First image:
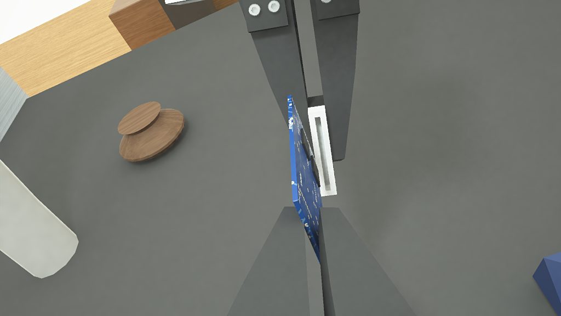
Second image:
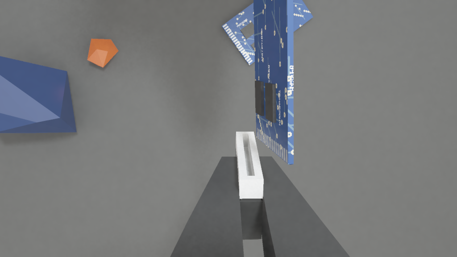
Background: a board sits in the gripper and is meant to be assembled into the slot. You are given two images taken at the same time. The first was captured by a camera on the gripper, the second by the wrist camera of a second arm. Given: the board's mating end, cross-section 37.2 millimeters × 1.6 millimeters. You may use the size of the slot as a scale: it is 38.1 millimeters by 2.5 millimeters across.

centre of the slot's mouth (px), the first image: (323, 155)
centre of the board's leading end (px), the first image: (302, 131)
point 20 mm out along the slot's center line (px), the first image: (324, 175)
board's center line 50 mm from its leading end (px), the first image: (310, 207)
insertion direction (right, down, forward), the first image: [0.05, -0.43, 0.90]
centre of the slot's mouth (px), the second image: (247, 151)
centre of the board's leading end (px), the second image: (272, 148)
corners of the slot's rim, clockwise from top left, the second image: (242, 133), (248, 133), (254, 175), (247, 175)
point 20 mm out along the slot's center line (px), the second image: (248, 100)
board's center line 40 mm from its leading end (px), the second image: (270, 21)
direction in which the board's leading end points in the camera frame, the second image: [0.04, 0.98, 0.19]
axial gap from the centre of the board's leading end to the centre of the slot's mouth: 8.3 mm
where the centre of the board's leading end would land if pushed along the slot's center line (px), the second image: (271, 171)
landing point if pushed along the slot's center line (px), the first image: (303, 124)

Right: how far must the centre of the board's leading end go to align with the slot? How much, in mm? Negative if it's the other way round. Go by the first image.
8.6

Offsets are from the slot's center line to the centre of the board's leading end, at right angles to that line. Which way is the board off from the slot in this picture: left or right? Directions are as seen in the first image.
left

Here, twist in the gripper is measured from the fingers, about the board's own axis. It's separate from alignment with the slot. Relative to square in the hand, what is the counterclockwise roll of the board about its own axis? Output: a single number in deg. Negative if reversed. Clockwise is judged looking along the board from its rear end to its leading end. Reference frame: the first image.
20

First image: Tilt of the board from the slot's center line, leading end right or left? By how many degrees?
left, 3°

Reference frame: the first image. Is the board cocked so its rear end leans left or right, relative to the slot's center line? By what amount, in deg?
right, 3°

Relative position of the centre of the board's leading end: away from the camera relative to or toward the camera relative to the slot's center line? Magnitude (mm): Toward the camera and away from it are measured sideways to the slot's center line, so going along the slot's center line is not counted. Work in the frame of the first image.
toward, 15.5 mm

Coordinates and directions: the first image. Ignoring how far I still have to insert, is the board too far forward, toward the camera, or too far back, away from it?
It's too far forward.

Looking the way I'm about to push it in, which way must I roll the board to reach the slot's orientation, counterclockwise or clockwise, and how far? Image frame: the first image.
Clockwise, 9°.

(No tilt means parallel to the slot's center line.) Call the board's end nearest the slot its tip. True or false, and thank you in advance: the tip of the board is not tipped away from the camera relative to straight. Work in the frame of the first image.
True

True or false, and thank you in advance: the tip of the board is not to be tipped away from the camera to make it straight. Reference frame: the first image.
False

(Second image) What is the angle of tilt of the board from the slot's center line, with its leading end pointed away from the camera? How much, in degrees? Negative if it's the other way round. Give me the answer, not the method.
-9

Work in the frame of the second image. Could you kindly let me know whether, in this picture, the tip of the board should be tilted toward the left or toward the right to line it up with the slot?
The tip should be tilted toward the left.

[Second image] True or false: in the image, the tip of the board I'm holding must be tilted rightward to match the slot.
False
